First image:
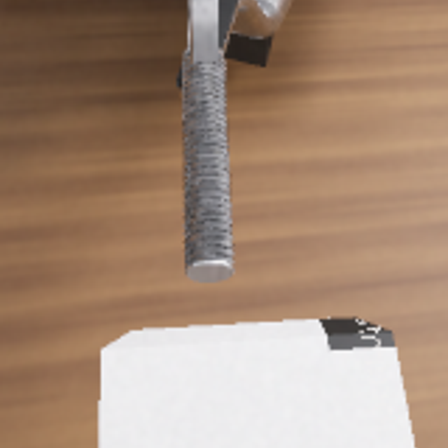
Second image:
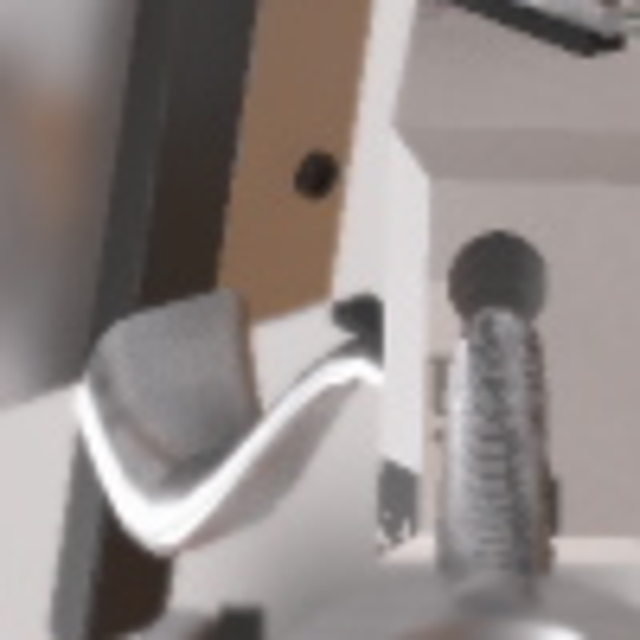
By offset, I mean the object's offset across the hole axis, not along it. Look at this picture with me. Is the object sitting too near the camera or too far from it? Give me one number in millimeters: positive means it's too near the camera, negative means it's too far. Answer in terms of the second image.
-1 mm
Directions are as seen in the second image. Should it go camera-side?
Yes.
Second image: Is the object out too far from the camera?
Yes
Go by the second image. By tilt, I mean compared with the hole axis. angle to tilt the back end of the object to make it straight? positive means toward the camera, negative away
+2°
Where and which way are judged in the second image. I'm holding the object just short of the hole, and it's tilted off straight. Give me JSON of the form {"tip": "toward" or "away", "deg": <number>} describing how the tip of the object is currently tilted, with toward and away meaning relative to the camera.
{"tip": "toward", "deg": 2}
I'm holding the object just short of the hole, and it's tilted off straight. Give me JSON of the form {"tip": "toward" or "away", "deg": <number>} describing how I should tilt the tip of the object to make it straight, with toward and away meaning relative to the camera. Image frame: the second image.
{"tip": "away", "deg": 2}
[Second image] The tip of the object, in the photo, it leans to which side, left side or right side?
right
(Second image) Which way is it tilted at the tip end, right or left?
right
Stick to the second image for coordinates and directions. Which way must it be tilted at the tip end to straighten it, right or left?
left
